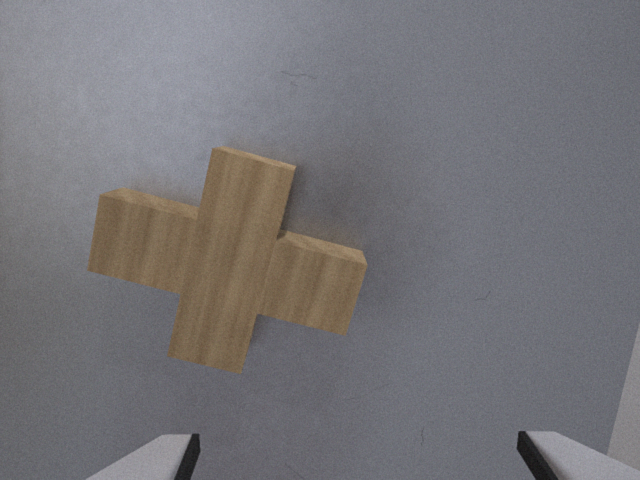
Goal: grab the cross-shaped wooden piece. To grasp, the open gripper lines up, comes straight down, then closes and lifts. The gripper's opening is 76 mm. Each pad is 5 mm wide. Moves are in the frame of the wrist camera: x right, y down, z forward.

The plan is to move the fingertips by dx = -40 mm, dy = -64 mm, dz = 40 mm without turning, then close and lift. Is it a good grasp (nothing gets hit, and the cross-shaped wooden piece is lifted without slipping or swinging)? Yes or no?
Yes

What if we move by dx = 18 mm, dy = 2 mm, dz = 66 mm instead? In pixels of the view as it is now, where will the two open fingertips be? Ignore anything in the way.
(291, 372) and (491, 370)

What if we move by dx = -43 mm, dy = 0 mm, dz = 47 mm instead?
(110, 381) and (333, 380)

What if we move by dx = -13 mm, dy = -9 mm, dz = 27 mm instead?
(181, 371) and (436, 369)

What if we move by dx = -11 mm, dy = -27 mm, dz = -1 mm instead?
(150, 329) and (471, 327)

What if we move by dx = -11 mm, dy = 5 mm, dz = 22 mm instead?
(181, 424) and (445, 422)
